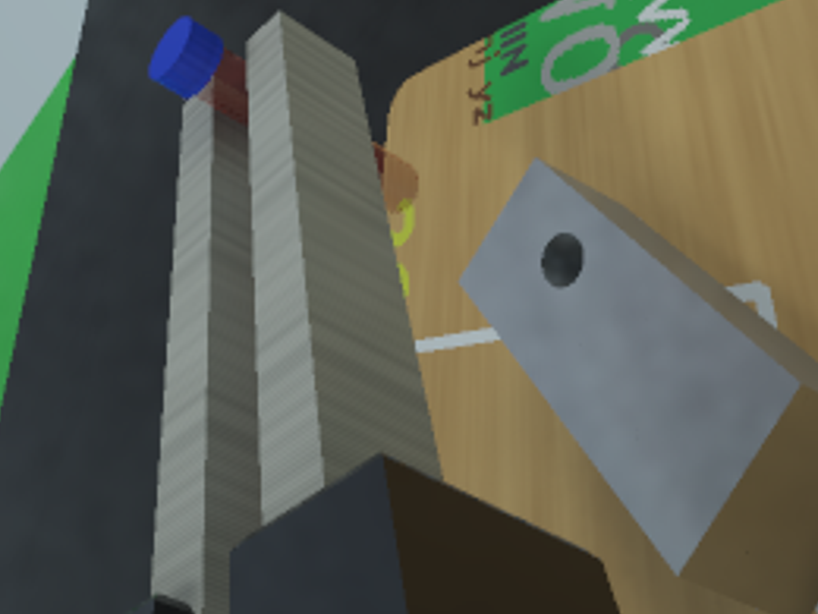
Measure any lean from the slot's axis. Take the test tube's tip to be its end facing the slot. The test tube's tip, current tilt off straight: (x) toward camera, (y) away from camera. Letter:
y

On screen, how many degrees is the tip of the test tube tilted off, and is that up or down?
4°, down

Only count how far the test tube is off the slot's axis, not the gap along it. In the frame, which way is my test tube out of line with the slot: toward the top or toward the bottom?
bottom

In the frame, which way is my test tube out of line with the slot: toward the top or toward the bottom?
bottom
